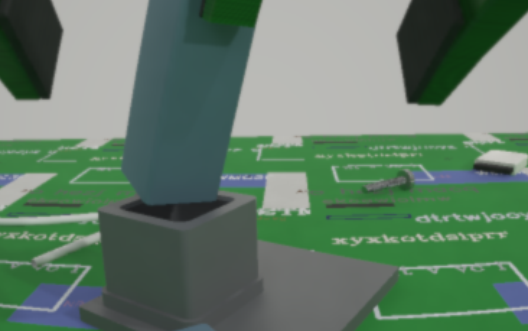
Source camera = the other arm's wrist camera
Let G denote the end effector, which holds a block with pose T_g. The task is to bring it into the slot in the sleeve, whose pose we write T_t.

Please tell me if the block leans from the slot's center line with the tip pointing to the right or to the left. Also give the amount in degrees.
Left, 13°
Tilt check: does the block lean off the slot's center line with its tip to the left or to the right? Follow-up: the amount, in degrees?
Left, 13°
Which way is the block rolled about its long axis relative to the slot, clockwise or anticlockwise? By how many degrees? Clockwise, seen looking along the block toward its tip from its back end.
Clockwise, 25°
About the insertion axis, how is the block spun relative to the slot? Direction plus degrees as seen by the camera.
CW 25°
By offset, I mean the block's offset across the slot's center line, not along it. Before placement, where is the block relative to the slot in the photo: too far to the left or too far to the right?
It's too far to the left.
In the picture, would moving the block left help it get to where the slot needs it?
No
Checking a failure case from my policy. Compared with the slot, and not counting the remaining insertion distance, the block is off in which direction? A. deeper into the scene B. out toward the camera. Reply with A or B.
A
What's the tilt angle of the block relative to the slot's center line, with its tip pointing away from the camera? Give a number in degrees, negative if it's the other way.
12
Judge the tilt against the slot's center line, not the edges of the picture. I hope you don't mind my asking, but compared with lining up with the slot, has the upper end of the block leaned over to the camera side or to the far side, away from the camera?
Camera side
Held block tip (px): (167, 185)
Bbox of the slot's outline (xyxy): [119, 188, 234, 221]
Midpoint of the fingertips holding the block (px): (201, 9)
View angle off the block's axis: 64°
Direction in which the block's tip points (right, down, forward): [-0.22, 0.91, 0.34]
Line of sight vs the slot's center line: 73°
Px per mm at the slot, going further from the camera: 0.8
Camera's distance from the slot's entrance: 21.0 cm
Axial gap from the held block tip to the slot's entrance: 5.4 mm
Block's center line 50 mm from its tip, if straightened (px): (160, 51)
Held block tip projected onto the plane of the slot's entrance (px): (168, 199)
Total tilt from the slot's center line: 17°
